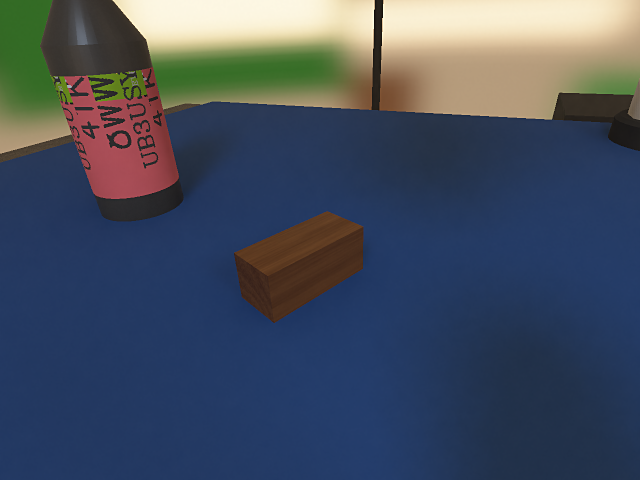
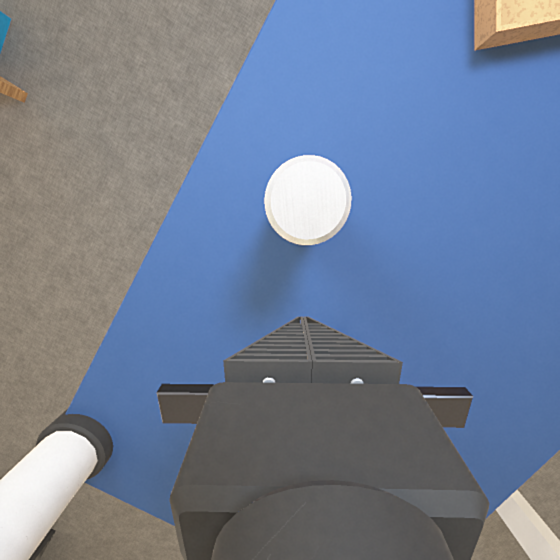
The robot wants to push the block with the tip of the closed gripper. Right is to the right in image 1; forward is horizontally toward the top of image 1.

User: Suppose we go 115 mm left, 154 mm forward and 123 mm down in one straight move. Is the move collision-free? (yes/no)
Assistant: no
